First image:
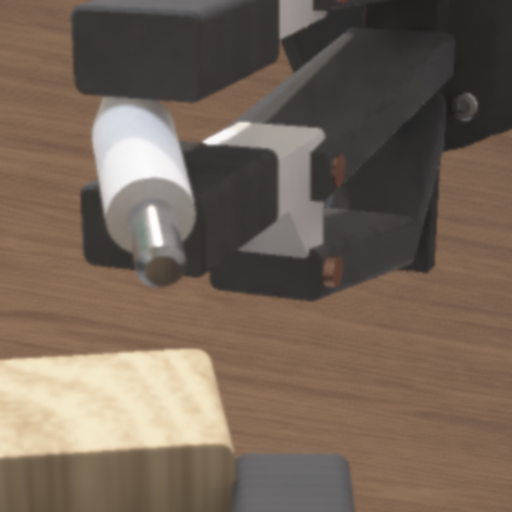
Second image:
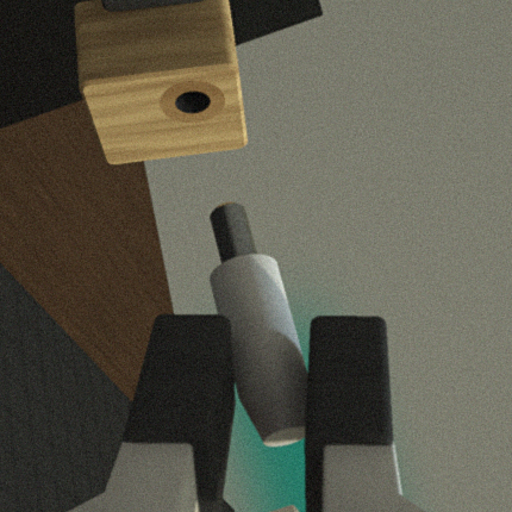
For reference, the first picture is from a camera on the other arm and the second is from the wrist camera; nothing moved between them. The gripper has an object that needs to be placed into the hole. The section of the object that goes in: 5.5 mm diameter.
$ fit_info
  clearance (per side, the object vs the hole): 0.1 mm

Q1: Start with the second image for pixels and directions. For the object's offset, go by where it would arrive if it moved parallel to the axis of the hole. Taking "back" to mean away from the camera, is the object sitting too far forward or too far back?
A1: too far forward

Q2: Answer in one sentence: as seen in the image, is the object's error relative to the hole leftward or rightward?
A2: Its error is rightward.

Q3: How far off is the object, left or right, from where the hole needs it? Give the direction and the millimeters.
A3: 3.1 mm right

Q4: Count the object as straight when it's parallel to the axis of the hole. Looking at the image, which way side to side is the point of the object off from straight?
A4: Left

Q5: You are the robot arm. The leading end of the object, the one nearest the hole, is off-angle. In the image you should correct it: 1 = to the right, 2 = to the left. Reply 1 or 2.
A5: 1

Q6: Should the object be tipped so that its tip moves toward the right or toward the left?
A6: Its tip should move toward the right.
